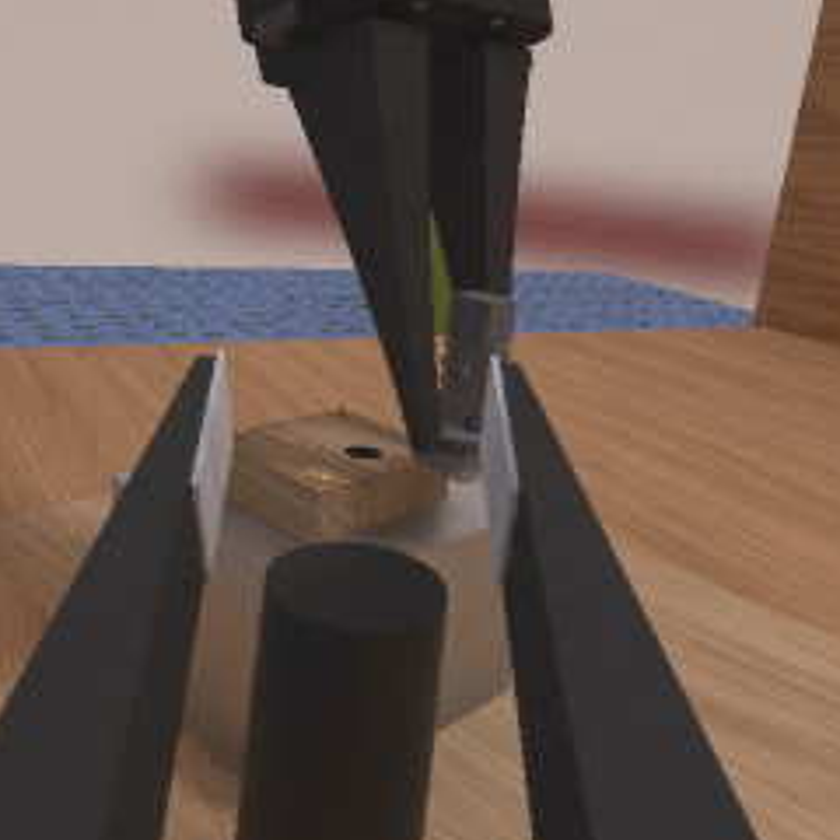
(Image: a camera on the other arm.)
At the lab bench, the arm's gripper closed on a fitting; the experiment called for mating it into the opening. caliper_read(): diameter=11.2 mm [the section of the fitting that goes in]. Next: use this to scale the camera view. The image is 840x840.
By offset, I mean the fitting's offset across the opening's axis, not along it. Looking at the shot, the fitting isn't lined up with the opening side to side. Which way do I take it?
Left
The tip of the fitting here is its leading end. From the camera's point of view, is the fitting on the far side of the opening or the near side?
The near side
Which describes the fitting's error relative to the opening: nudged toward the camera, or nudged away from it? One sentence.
It's nudged toward the camera.
